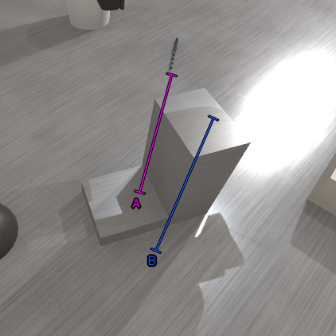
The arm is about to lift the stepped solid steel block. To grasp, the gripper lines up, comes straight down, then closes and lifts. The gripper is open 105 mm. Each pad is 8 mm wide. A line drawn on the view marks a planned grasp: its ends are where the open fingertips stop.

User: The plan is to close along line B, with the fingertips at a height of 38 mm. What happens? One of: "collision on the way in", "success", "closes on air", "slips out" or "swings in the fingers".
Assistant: swings in the fingers
